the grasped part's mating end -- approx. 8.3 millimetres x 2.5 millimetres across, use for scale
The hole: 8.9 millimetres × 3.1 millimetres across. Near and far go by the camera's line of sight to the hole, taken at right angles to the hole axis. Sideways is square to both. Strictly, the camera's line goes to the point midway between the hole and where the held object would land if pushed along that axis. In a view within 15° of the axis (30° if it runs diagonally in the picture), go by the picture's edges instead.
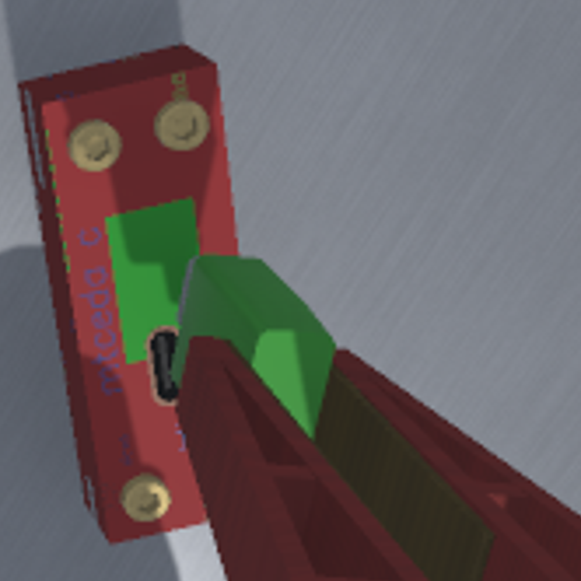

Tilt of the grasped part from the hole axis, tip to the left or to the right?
Right

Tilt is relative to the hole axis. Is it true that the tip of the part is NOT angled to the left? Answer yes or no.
yes

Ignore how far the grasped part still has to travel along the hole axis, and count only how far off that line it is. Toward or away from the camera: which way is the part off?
Toward the camera

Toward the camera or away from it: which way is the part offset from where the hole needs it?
Toward

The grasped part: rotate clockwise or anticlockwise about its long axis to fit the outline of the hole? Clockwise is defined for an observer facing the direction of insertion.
Anticlockwise

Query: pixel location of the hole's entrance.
[167, 366]

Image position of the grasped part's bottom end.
[192, 291]

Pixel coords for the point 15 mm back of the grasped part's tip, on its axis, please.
[245, 354]

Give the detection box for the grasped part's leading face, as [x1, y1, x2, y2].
[176, 255, 209, 326]

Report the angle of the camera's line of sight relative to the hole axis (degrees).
34

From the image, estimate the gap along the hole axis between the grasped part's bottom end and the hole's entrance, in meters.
0.0016

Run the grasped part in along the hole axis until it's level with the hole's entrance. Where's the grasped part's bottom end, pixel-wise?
[187, 285]

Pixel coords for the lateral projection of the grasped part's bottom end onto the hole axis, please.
[173, 372]

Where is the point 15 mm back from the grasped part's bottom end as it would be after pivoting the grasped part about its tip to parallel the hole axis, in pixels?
[255, 353]
